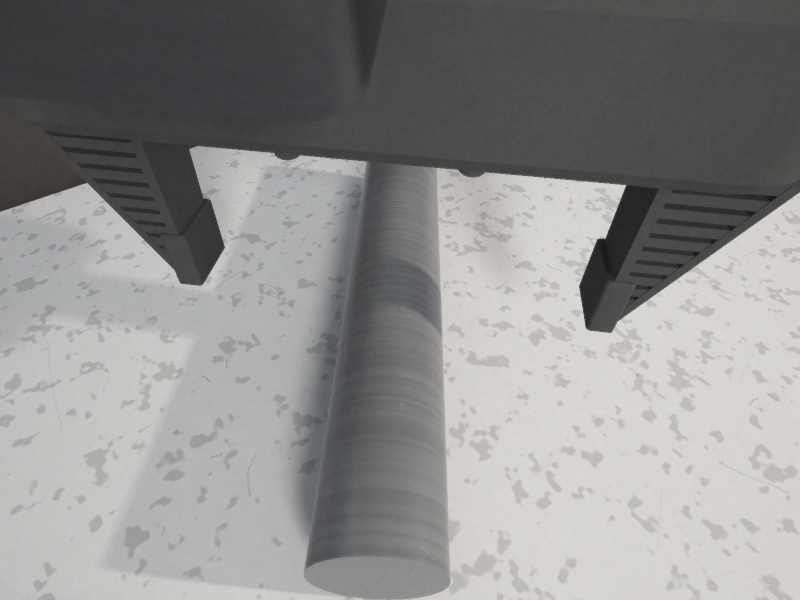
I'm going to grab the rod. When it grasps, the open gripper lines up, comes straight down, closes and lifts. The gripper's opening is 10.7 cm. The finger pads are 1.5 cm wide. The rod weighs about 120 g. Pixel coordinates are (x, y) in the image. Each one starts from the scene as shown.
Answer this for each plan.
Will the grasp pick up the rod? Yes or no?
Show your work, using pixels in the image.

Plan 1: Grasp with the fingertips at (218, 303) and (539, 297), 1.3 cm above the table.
Way in: clear.
The fingers overlap it by 1.8 cm from their tips.
Width at the pads: 3.1 cm
Once gripped, the pads press on it head-on.
Weight: about 120 g
Center of mass: (393, 295), 0.0 cm horizontally from the middle of where it's gripped
The pads can hold that.
Answer: Yes

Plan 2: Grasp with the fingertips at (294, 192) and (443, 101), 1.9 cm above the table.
Way in: clear.
The fingers overlap it by 0.7 cm from their tips.
They only catch its edge, so the first finger pushes it aside.
Answer: No

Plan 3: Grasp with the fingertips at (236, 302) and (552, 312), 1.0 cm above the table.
Way in: clear.
The fingers overlap it by 2.1 cm from their tips.
Width at the pads: 3.0 cm
Once gripped, the pads press on it head-on.
Weight: about 120 g
Center of mass: (393, 295), 0.0 cm horizontally from the middle of where it's gripped
The pads can hold that.
Answer: Yes

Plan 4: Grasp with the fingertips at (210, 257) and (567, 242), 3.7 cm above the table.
Way in: clear.
Between the pads: nothing. They close 0.5 cm short of it.
Answer: No

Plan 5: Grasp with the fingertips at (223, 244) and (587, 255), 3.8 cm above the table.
Way in: clear.
Between the pads: nothing. They close 0.7 cm short of it.
Answer: No
